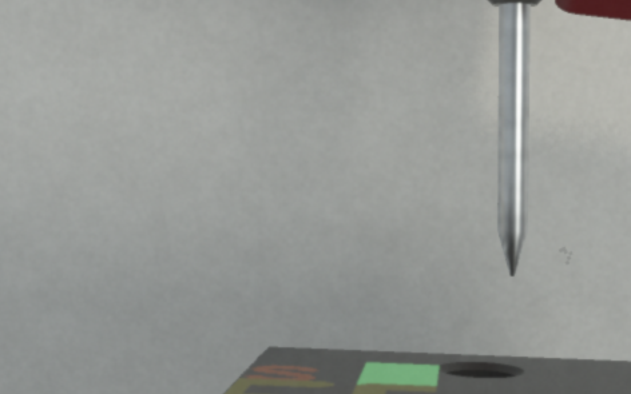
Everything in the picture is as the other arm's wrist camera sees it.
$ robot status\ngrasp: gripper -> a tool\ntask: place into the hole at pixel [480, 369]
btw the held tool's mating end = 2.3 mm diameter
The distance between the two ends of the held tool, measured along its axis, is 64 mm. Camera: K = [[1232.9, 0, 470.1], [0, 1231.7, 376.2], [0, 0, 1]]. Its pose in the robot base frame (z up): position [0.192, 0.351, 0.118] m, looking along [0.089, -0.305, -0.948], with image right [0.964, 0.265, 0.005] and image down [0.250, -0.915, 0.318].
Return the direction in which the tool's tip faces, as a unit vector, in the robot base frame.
[0.26, -0.96, 0.13]
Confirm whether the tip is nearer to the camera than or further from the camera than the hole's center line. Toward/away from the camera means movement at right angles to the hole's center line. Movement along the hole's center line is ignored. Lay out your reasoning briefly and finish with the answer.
Tip at (512, 276), hole at (480, 369)
Gap along the axis ≈ 5.4 mm
Pushed straight in, it lands at (508, 347)
Its miss has a component of 23.1 px further from the camera
Scale that way ≈ 2.42 px/mm
Offset = 23.1 / 2.42 = 9.5 mm
Answer: Further
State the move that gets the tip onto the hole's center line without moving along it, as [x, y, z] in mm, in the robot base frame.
[-2.5, 0.7, 9.4]
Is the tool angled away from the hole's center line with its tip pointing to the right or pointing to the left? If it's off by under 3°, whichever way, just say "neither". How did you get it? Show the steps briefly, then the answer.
Tip at (512, 276)
10 mm back along its center line: (513, 139)
If it were straight, that would be at (518, 139)
The difference has a component of 5.4 px to the left
At about 13.75 px/mm, that's 5.4 / 13.75 = 0.4 mm
Its rear end leans asin(0.4 / 10) = 2° that way, so its tip points to the right
Answer: neither
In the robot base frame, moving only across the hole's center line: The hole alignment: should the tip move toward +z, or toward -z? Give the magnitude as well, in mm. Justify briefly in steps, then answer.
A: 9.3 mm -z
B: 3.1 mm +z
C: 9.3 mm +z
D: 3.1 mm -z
Move to the right ≈ -1.9 mm, along [0.97, 0.23, 0.04]
Move further from the camera ≈ -9.5 mm, along [0.07, -0.12, -0.99]
z: -1.9 × 0.04 + -9.5 × -0.99 = 9.3 mm
Answer: C
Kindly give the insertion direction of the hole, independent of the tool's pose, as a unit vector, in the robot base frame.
[0.22, -0.97, 0.13]
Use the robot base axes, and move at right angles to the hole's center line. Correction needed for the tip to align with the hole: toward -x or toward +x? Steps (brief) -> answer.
Move to the right ≈ -1.9 mm, along [0.97, 0.23, 0.04]
Move further from the camera ≈ -9.5 mm, along [0.07, -0.12, -0.99]
x: -1.9 × 0.97 + -9.5 × 0.07 = -2.5 mm
Answer: -x
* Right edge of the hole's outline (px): (517, 371)
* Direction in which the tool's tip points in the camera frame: [0.00, 0.98, 0.19]
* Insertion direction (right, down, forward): [-0.04, 0.98, 0.19]
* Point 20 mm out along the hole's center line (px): (494, 65)
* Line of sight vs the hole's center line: 79°
